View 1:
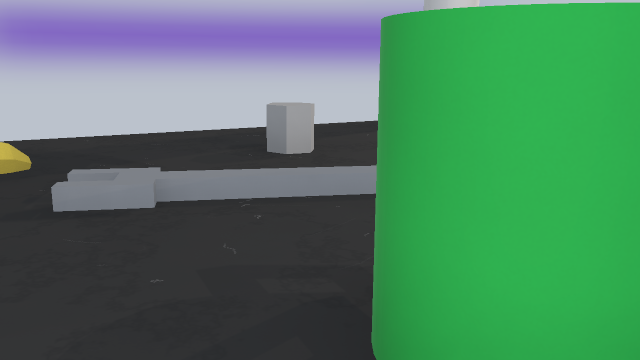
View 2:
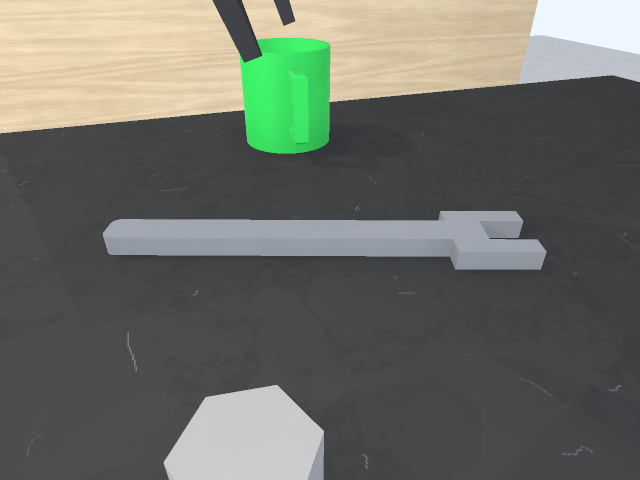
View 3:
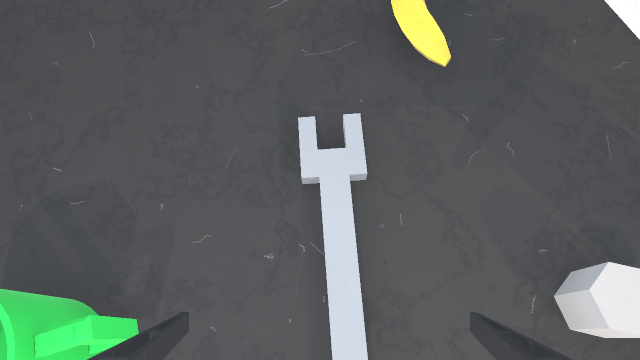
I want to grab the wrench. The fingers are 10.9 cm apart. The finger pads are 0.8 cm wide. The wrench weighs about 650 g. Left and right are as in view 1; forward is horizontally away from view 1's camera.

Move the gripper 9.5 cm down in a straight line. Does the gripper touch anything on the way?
No.
